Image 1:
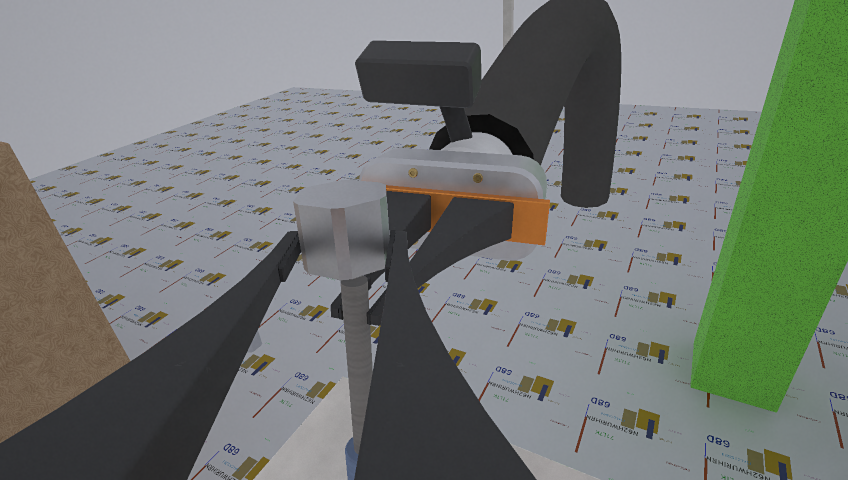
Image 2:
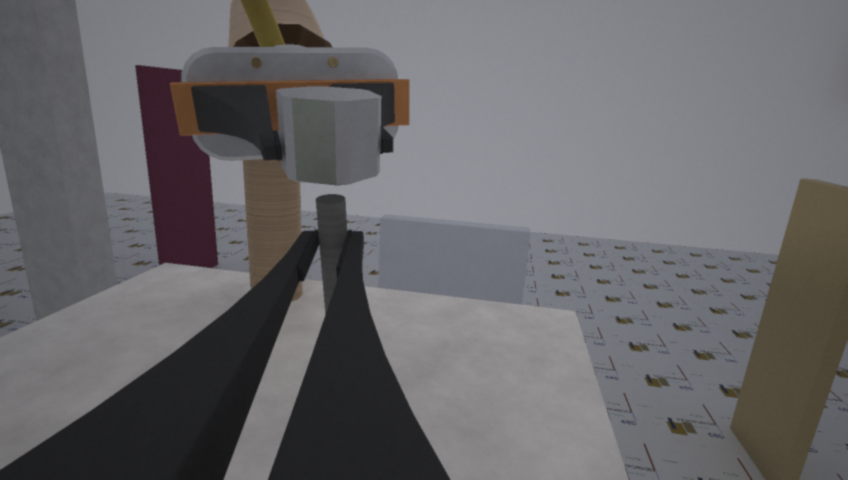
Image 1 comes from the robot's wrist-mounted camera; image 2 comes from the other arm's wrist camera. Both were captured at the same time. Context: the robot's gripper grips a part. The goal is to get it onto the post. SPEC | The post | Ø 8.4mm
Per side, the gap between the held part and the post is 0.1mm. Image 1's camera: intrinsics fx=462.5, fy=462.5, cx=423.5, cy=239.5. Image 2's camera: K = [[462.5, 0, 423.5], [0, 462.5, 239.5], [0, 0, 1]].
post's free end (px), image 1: (354, 280)
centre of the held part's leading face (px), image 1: (349, 259)
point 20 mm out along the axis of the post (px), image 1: (349, 219)
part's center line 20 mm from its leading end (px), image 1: (341, 195)
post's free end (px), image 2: (330, 198)
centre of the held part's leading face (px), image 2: (331, 170)
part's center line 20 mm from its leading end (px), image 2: (329, 96)
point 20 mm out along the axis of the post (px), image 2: (325, 127)
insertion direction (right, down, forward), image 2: [-0.02, 0.90, 0.43]
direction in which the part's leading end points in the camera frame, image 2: [-0.06, 0.91, 0.42]
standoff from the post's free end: 8 mm
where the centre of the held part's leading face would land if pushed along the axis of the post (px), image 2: (332, 197)
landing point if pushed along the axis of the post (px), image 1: (350, 282)
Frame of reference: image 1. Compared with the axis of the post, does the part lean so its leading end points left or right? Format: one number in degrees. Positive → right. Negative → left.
2.2
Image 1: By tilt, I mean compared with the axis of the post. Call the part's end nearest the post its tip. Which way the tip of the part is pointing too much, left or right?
It points too much to the right.
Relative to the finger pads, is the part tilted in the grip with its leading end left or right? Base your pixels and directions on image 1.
right
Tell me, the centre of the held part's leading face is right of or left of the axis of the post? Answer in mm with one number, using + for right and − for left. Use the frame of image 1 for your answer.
-1
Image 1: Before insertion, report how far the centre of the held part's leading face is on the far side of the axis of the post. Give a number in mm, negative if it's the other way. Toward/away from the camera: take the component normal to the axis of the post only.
-1
